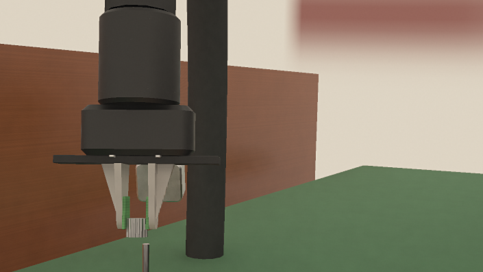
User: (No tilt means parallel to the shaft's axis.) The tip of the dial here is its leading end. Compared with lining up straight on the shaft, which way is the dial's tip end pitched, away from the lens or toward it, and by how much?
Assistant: Toward the lens, 9°
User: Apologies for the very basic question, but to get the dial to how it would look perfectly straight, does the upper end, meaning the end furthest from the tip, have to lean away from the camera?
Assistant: No
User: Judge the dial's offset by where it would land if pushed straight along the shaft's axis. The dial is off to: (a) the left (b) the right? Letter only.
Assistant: a
